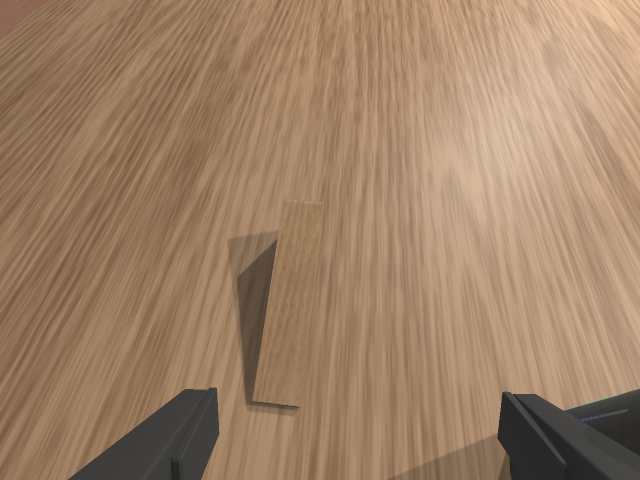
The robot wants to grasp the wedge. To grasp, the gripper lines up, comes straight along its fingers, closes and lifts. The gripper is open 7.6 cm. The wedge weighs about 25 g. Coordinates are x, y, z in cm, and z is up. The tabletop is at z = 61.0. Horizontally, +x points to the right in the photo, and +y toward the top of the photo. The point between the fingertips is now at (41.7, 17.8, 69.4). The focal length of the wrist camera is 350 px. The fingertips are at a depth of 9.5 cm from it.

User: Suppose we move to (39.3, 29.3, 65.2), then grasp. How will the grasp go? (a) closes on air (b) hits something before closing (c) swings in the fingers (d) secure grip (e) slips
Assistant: a
